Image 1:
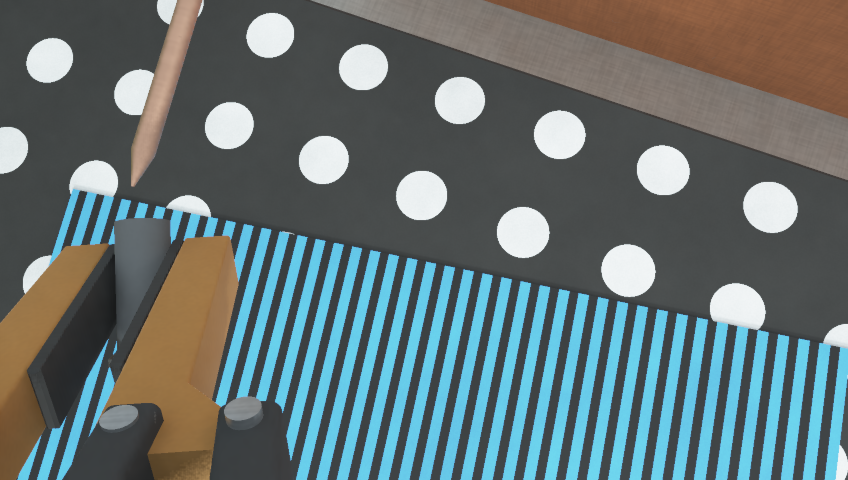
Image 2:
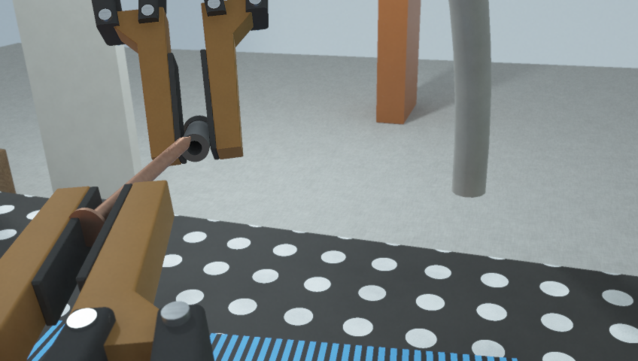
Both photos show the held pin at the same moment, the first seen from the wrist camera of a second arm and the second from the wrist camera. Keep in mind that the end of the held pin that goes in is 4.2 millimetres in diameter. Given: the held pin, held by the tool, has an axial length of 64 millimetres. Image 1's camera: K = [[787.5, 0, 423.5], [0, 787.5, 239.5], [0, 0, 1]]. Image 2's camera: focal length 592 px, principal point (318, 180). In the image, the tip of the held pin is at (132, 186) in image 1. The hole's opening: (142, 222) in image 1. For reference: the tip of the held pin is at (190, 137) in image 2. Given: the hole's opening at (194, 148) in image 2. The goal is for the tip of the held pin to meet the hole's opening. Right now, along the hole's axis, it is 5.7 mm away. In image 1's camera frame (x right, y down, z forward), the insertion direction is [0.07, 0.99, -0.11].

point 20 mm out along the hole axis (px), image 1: (139, 115)
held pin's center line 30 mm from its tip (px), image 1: (180, 32)
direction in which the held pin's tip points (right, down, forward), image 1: [-0.22, 0.96, -0.19]
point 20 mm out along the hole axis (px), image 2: (189, 163)
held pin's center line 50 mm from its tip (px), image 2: (117, 202)
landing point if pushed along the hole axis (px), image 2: (191, 133)
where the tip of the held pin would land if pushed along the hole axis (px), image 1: (133, 218)
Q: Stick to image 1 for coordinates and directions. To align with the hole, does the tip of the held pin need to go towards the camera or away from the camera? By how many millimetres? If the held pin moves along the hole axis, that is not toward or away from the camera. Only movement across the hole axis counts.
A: away, 5 mm
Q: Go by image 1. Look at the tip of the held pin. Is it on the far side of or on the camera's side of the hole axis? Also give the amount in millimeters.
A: camera's side, 5 mm
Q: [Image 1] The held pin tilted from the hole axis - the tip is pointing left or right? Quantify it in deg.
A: left, 17°
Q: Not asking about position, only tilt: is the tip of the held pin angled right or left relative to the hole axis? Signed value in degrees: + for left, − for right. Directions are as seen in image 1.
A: 17
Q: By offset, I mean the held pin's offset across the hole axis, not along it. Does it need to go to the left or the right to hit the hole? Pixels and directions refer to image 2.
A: right
